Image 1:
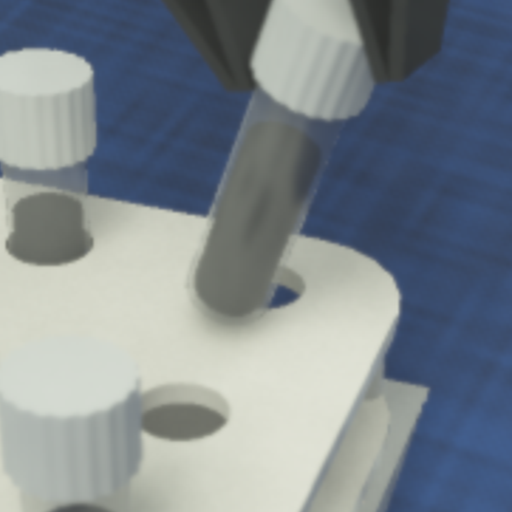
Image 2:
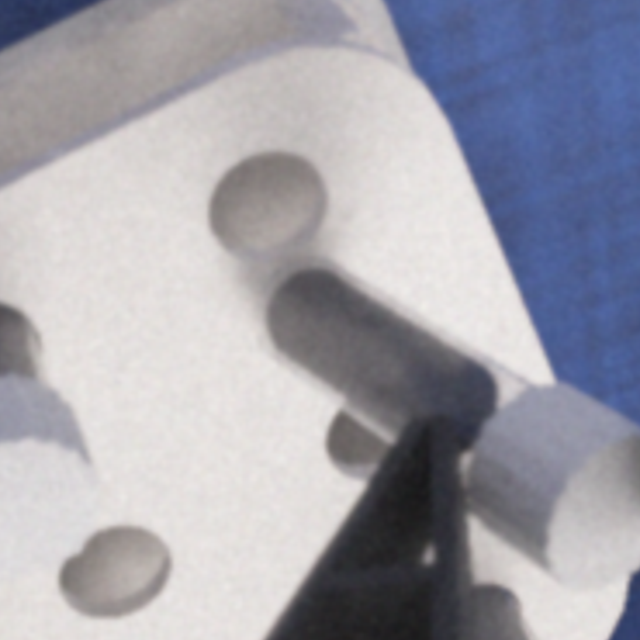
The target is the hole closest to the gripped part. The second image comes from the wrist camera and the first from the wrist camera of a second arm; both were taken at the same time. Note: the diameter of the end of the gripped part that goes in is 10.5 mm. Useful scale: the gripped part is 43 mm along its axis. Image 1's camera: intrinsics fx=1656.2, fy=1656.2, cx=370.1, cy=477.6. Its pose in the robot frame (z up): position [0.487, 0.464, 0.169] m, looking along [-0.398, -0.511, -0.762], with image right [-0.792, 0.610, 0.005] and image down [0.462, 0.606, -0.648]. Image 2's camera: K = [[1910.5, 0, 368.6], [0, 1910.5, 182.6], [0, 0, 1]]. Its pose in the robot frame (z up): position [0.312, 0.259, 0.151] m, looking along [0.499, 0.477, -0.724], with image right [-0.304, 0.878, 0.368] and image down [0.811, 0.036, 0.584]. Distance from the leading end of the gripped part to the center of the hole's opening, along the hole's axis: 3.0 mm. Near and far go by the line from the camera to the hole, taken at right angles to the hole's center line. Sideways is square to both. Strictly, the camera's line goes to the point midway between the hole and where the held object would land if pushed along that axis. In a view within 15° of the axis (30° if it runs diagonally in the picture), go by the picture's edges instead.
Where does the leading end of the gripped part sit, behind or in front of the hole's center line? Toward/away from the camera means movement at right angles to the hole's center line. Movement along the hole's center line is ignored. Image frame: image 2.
Behind
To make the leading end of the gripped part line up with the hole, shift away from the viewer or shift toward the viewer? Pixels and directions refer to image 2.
Toward
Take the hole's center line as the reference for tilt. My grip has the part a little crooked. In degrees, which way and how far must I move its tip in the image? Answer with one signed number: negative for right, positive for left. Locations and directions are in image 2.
-18°
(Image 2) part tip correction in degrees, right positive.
18
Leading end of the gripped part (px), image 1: (224, 298)
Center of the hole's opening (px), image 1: (260, 285)
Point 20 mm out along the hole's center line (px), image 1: (263, 142)
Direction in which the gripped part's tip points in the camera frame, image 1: [-0.34, 0.64, 0.69]
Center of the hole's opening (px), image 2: (268, 207)
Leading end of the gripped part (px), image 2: (297, 306)
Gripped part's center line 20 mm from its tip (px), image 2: (430, 393)
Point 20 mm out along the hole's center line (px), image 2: (331, 316)
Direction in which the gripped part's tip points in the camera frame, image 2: [-0.58, -0.32, 0.75]
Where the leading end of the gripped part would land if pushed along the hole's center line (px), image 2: (288, 290)
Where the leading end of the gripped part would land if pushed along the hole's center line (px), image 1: (224, 319)
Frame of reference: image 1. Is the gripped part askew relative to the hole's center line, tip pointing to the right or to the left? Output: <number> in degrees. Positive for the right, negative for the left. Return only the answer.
-16
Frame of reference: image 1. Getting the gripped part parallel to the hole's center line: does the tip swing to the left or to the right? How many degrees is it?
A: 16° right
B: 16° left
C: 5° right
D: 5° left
A
